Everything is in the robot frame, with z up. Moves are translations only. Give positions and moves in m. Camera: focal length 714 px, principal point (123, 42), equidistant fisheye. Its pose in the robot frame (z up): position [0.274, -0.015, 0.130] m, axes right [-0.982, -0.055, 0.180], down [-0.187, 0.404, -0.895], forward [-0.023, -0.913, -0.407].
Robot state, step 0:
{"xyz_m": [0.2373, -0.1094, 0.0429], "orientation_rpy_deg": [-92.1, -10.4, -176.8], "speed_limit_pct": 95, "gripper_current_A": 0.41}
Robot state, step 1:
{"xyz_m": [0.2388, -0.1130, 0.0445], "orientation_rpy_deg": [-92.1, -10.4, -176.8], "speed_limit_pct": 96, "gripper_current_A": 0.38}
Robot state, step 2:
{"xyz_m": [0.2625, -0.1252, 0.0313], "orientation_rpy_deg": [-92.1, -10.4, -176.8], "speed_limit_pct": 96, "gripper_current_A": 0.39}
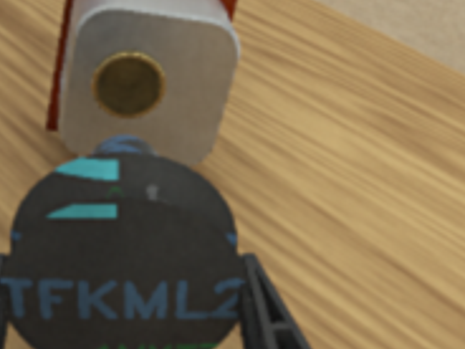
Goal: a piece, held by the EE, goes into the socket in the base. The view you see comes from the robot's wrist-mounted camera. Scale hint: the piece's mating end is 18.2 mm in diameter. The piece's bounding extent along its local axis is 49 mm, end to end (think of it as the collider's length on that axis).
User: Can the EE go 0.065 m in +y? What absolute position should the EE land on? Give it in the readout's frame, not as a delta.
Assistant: [0.2625, -0.0602, 0.0313]
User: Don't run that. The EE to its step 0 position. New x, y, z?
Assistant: [0.2373, -0.1094, 0.0429]
